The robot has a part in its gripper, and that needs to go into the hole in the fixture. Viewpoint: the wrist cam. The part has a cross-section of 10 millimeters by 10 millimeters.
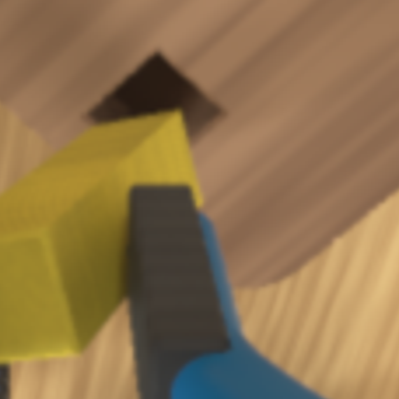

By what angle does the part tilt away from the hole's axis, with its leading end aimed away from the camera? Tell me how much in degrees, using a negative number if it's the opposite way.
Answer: 18
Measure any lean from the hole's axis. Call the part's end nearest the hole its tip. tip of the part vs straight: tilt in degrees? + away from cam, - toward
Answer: +18°
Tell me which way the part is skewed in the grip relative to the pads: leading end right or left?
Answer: Right
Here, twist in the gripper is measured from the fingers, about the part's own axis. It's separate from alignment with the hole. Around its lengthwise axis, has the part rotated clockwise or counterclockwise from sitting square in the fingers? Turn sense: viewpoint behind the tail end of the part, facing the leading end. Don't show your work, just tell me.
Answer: Counterclockwise
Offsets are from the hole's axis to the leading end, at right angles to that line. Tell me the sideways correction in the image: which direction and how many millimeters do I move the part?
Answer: Right, 2.1 mm
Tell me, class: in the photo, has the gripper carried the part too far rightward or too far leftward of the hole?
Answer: It has carried it too far leftward.
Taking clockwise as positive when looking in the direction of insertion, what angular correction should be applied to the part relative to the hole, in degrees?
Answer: -27°
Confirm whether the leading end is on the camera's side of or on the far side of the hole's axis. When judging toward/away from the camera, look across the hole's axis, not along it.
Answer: Far side
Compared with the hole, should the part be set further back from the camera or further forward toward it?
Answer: Further forward
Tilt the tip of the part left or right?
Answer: Left
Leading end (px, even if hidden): (147, 162)
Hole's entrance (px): (155, 115)
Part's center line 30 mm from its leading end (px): (42, 263)
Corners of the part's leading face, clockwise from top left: (98, 129), (177, 114), (198, 197), (119, 209)
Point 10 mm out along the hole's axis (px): (167, 158)
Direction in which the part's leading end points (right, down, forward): [0.37, -0.21, 0.91]
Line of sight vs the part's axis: 23°
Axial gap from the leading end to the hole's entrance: 7.9 mm
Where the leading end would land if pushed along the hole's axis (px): (139, 128)
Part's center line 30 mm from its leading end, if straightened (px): (192, 340)
